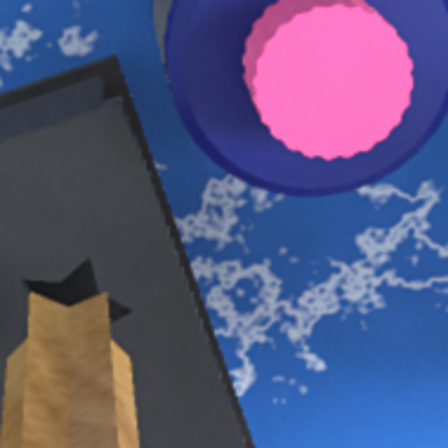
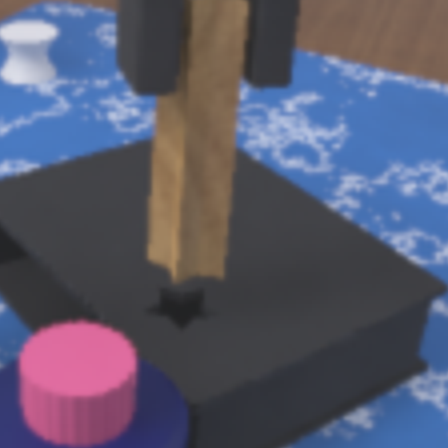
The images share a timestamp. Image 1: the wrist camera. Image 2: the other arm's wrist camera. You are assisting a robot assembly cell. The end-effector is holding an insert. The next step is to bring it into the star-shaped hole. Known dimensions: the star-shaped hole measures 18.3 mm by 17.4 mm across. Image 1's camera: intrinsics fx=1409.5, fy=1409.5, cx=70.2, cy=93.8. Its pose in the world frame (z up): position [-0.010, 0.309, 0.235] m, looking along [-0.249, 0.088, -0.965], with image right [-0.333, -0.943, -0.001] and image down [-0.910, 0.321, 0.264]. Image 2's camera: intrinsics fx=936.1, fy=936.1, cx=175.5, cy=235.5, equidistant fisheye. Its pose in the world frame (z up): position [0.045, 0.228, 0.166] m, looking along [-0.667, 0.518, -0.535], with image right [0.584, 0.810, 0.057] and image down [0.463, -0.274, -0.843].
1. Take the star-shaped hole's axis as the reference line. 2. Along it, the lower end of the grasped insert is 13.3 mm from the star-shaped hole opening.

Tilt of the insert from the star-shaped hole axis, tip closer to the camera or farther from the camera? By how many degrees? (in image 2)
0.1° farther
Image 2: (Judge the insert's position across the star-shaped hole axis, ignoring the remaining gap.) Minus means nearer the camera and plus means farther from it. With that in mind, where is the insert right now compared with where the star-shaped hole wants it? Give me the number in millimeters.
-1.6 mm
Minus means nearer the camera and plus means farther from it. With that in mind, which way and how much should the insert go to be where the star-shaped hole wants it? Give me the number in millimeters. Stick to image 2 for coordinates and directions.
+1.6 mm
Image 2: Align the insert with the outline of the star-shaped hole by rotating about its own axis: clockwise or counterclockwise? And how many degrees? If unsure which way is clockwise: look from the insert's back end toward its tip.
19.5° counterclockwise
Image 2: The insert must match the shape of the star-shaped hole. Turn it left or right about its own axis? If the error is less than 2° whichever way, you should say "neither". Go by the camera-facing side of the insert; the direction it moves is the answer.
right
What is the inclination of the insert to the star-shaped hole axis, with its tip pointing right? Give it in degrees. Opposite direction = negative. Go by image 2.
0.3
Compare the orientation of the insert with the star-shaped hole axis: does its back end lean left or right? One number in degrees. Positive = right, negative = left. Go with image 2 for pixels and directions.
-0.3
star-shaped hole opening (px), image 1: [71, 312]
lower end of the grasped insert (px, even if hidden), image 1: [68, 338]
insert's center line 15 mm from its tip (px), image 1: [69, 386]
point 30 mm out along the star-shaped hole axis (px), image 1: [71, 404]
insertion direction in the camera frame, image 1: [0.00, -0.26, 0.96]
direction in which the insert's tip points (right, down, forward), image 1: [-0.01, -0.26, 0.96]
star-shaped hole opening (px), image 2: [181, 306]
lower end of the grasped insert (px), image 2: [189, 264]
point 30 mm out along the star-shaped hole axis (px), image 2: [189, 197]
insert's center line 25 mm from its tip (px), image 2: [196, 167]
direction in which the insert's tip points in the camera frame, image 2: [-0.05, 0.84, 0.54]
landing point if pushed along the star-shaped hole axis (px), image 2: [185, 310]
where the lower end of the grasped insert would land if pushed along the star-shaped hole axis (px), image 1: [68, 301]
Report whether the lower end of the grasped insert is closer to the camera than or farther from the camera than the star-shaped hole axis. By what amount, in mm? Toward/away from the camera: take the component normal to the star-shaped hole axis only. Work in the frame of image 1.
1.8 mm closer
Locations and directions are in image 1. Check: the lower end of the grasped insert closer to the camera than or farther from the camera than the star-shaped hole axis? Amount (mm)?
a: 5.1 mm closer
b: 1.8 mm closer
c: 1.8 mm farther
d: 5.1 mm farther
b
